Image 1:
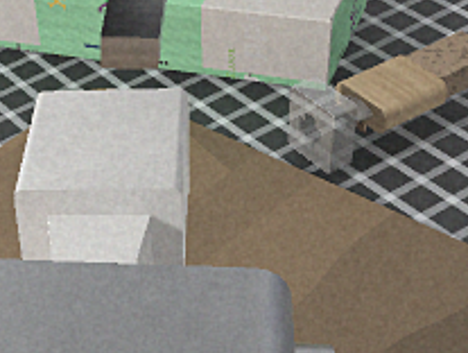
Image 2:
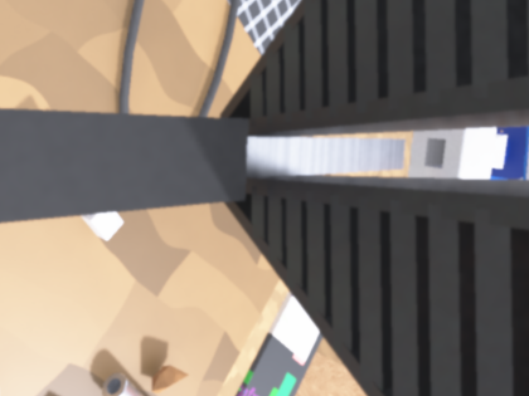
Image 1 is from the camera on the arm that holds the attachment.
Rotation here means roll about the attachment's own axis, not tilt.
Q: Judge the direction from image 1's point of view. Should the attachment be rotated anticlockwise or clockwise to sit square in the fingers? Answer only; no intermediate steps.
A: clockwise
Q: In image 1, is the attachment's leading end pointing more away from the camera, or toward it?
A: away
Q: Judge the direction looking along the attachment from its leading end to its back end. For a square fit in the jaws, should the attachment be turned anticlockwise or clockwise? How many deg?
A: anticlockwise, 3°
